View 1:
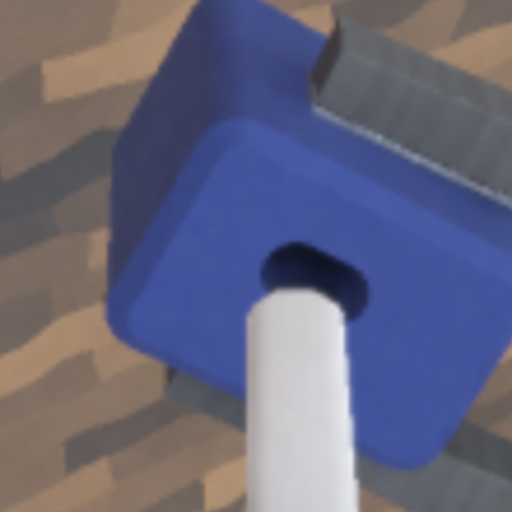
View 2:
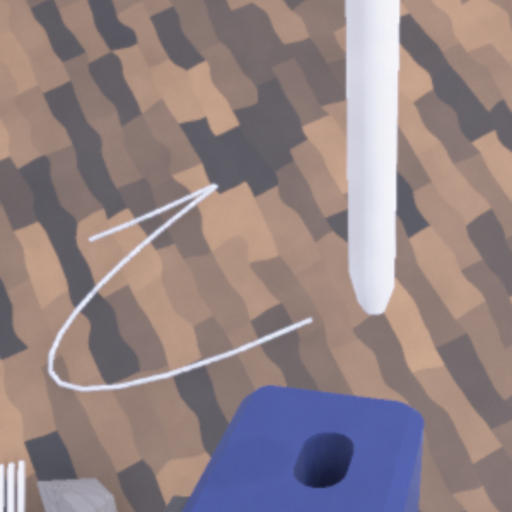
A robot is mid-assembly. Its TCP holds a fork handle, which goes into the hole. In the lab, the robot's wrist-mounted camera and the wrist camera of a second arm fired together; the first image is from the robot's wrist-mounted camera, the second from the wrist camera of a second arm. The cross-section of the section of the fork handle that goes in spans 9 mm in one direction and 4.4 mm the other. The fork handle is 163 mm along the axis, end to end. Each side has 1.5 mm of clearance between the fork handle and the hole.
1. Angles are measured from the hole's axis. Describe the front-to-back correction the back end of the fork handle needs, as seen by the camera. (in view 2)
Leaning toward the camera
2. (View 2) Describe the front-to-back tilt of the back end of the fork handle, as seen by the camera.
Leaning away from the camera
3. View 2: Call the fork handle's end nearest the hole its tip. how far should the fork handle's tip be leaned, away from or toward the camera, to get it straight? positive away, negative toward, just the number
+2.0°
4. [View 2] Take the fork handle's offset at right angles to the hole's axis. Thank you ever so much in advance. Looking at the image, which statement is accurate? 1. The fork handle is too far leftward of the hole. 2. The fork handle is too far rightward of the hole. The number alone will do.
2
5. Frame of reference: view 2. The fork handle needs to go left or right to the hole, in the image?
Left
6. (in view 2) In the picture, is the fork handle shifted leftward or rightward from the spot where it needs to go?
It's shifted rightward.
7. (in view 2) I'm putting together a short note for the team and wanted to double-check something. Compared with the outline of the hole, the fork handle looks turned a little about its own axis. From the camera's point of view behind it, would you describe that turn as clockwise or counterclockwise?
Counterclockwise
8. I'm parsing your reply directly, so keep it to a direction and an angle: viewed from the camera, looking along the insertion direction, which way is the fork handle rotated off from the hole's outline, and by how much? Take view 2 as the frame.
counterclockwise 30.7°
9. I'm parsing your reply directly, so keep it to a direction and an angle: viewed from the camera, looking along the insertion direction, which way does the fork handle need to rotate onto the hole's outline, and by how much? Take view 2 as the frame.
clockwise 30.7°
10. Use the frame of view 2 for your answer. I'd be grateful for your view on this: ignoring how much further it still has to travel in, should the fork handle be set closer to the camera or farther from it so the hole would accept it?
closer
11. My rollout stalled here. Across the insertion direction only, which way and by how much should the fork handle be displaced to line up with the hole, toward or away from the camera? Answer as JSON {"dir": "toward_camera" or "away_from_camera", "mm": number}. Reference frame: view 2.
{"dir": "toward_camera", "mm": 5.3}
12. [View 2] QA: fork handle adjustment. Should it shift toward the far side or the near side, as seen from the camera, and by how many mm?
Near side, 5.3 mm
